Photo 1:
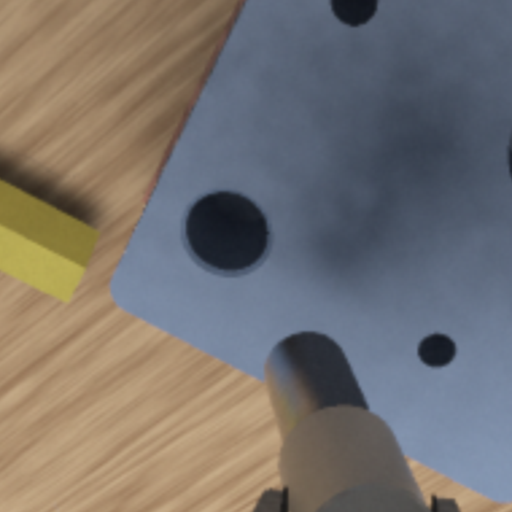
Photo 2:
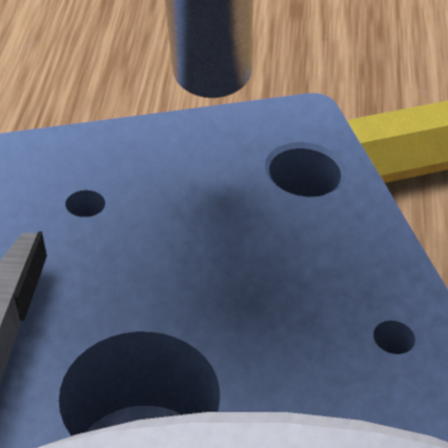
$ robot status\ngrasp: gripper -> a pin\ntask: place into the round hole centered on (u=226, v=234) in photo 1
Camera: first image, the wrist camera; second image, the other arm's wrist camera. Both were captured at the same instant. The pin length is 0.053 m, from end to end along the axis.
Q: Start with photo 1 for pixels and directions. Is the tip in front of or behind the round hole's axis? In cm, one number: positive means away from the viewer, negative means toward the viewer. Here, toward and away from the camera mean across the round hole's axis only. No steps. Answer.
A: 0.9
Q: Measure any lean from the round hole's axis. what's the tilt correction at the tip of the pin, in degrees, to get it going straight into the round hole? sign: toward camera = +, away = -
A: +9°
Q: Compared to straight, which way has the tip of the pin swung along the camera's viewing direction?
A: Away from the camera
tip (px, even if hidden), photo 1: (304, 367)
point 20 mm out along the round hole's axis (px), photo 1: (210, 287)
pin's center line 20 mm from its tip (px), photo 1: (324, 423)
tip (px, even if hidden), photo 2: (212, 72)
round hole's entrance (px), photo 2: (305, 168)
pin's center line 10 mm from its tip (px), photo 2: (210, 31)
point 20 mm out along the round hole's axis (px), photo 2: (319, 84)
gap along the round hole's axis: 2.3 cm
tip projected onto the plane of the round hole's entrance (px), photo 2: (207, 172)
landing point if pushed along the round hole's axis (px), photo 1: (313, 301)
